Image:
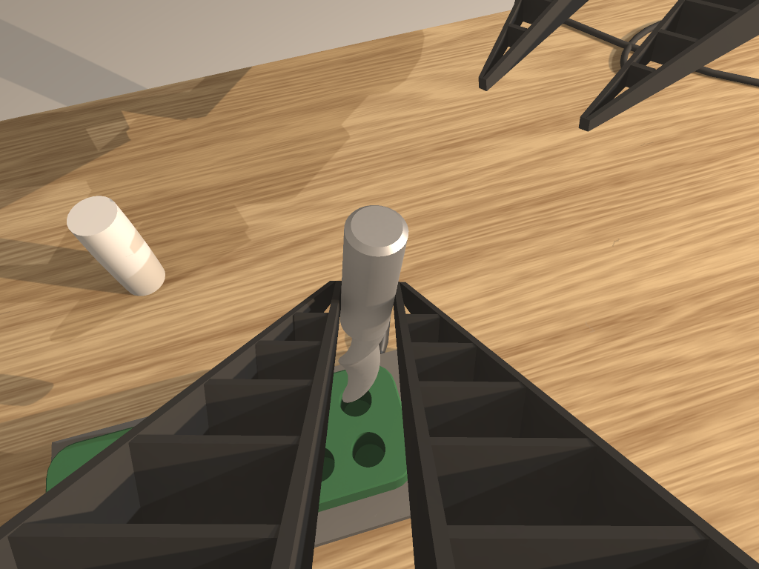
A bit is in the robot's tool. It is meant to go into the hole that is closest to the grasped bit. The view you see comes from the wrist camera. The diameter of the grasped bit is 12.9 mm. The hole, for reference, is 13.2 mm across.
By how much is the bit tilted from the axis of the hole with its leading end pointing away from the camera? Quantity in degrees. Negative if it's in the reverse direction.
-2
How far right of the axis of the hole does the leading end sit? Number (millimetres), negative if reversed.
1.0
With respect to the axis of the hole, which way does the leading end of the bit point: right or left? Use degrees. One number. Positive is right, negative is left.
-6
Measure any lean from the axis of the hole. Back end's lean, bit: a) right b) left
a
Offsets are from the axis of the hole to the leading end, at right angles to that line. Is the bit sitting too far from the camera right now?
No
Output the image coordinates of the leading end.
[355, 387]
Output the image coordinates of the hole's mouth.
[355, 400]
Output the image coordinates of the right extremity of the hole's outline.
[371, 396]
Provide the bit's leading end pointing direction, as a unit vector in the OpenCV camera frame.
[-0.09, 0.53, 0.85]
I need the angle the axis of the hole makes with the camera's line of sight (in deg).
17°
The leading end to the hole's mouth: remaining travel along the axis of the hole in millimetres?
31.2 mm
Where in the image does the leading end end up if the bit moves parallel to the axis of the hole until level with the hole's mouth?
[360, 411]
